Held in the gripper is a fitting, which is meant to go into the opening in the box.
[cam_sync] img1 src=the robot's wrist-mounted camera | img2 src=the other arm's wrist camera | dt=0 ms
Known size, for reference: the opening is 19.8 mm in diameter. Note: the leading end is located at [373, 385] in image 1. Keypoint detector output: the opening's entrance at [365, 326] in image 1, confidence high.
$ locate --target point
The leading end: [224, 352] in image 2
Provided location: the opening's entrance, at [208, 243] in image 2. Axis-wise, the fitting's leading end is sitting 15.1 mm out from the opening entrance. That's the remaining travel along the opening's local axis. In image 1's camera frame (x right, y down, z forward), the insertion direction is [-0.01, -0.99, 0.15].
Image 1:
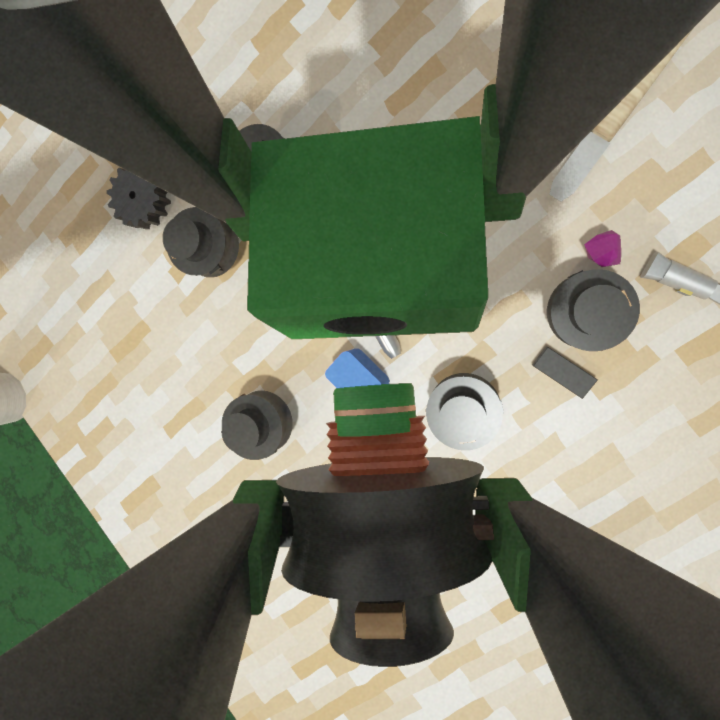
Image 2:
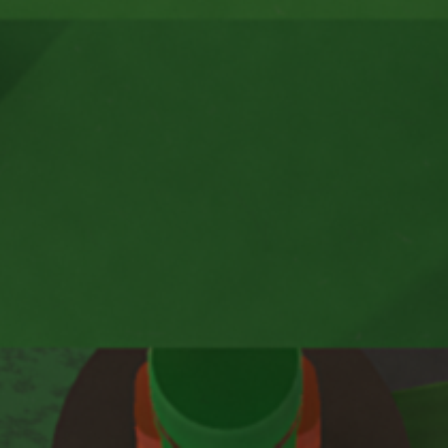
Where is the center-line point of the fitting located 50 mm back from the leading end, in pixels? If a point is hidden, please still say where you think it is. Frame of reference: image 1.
[389, 603]
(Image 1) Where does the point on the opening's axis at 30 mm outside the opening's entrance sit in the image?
[366, 449]
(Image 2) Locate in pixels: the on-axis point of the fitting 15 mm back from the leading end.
[228, 430]
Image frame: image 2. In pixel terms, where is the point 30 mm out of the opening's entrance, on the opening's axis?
[205, 424]
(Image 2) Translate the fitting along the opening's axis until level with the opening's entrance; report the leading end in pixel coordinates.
[226, 257]
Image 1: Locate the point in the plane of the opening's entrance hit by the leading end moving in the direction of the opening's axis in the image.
[372, 324]
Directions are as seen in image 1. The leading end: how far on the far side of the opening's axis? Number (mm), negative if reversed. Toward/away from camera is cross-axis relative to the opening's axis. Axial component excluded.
-2.3
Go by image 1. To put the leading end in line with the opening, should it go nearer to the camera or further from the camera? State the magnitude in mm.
further, 2.3 mm
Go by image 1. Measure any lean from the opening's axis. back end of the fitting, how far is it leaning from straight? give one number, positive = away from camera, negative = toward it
+4°
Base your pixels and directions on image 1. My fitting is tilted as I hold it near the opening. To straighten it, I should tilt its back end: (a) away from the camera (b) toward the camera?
b
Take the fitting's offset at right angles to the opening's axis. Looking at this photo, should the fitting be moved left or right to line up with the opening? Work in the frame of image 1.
It should be moved left.
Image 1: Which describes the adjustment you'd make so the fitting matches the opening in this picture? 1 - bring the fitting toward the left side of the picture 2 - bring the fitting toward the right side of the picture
1
